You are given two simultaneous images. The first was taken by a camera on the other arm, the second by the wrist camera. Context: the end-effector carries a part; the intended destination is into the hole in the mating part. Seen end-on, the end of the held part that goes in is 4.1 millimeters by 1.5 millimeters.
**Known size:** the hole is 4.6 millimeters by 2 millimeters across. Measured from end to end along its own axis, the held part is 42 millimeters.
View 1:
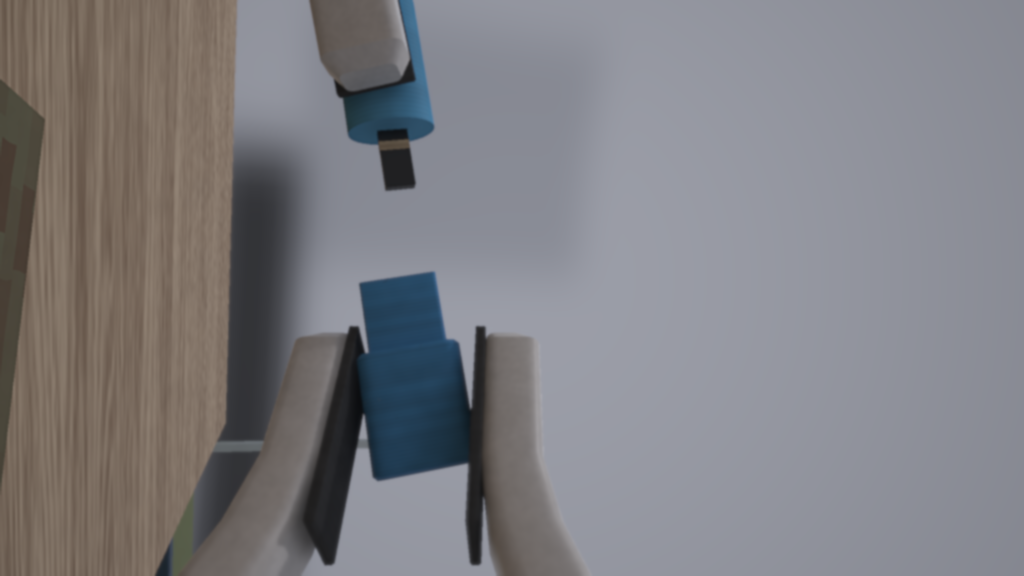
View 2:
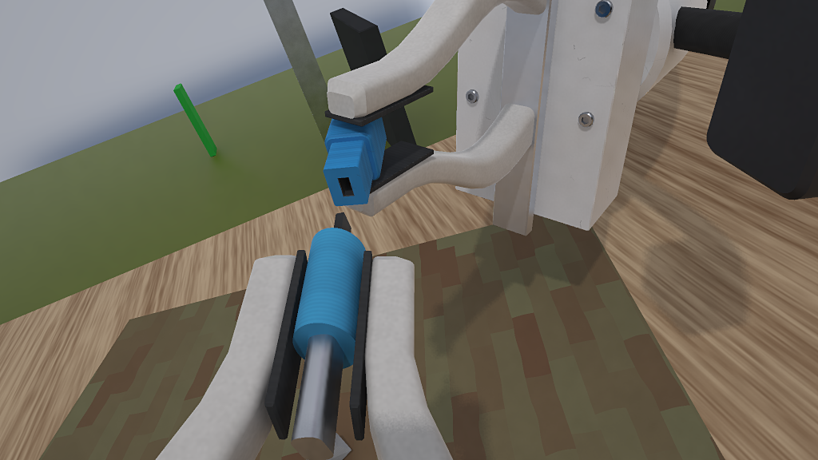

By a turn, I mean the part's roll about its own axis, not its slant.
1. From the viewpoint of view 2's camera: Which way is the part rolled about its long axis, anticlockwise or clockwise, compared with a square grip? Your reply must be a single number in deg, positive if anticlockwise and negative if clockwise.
15

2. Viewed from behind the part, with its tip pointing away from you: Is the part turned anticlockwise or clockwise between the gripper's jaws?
anticlockwise

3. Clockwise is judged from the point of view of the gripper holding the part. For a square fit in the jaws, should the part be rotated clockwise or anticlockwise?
clockwise
